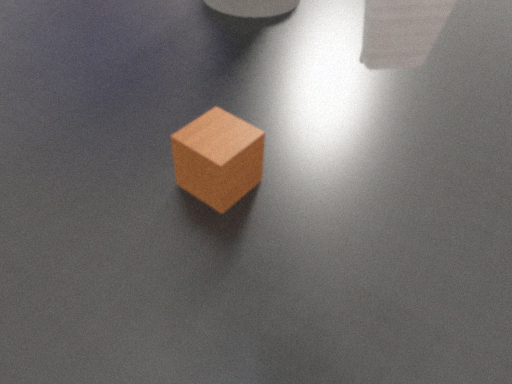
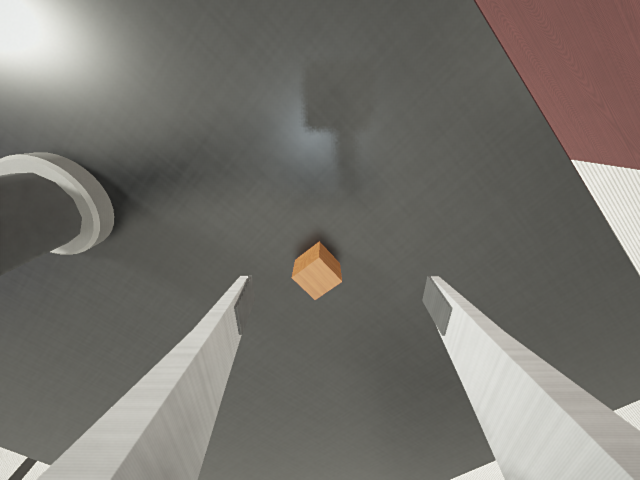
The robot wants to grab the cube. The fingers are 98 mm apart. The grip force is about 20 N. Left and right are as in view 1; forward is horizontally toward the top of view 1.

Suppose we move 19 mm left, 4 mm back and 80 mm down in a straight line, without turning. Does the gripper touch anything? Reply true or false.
false
